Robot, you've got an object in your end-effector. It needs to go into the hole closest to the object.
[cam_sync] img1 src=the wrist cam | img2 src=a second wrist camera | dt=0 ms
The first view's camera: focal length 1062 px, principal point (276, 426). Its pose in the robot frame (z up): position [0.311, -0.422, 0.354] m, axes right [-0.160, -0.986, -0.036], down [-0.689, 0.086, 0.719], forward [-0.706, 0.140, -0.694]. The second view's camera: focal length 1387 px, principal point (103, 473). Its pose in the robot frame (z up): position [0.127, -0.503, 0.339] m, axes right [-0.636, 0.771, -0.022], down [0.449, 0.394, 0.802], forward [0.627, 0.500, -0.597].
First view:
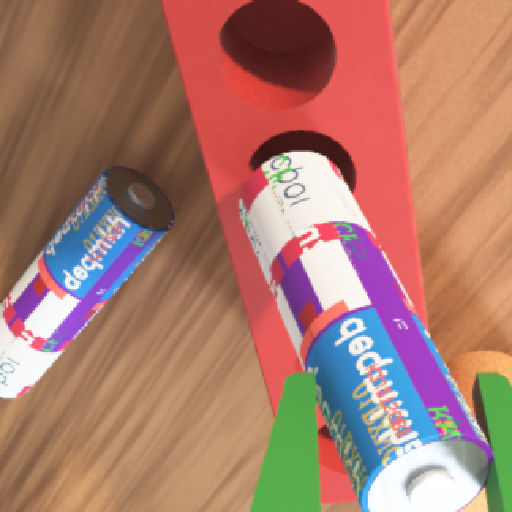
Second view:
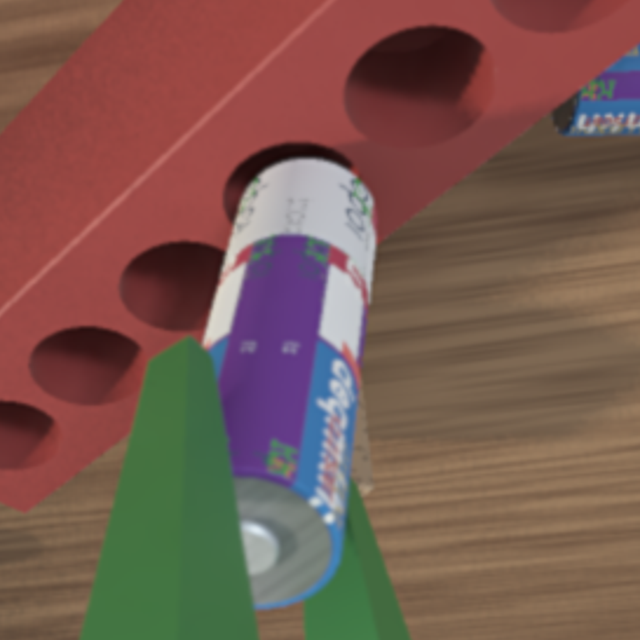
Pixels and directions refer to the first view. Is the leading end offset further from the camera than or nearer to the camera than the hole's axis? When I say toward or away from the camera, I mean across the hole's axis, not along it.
Further

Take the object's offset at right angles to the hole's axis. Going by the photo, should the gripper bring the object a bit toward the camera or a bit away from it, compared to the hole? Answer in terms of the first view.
A bit toward the camera, 1.1 mm.

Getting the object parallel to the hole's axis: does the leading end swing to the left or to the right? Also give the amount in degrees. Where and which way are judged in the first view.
17 degrees right

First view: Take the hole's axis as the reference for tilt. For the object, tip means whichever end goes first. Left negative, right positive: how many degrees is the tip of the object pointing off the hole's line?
-17°

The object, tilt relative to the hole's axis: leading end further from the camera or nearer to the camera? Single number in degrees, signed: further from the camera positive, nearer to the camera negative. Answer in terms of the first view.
-1

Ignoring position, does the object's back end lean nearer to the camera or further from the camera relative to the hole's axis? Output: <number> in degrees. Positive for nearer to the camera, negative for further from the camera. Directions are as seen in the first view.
-1

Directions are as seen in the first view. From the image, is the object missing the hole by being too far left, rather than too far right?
Yes

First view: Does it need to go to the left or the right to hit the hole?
right
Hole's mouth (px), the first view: (301, 179)
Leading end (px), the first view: (291, 198)
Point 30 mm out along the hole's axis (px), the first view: (297, 290)
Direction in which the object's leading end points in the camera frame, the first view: [-0.26, -0.71, 0.66]
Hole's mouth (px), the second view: (292, 196)
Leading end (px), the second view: (307, 221)
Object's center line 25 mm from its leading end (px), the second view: (288, 322)
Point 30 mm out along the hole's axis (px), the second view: (306, 364)
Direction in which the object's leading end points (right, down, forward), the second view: [0.20, -0.62, 0.76]
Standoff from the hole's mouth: 4.2 mm
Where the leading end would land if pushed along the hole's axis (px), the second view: (305, 199)
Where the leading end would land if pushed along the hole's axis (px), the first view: (291, 184)

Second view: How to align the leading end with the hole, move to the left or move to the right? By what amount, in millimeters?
1.7 mm left

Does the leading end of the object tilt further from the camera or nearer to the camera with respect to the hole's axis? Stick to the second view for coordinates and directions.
Further

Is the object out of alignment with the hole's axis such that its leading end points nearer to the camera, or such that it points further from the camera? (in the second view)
Further
